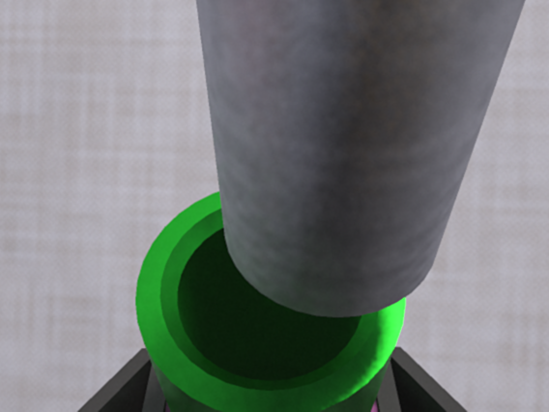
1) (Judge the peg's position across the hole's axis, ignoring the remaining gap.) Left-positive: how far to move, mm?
4.0 mm
